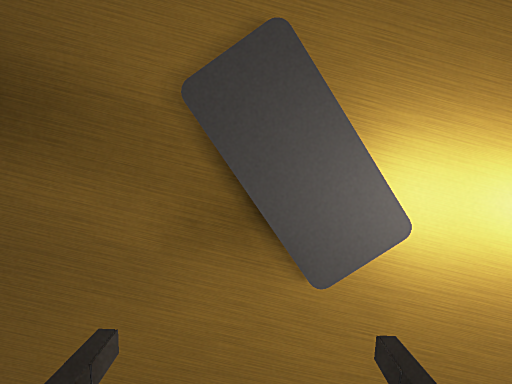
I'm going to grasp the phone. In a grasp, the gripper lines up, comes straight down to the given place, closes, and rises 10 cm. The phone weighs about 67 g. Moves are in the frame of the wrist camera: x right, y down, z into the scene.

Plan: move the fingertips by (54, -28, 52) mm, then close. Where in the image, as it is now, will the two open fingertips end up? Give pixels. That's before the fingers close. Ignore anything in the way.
(251, 248) and (427, 253)

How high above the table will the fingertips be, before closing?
5 mm

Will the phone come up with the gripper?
No.
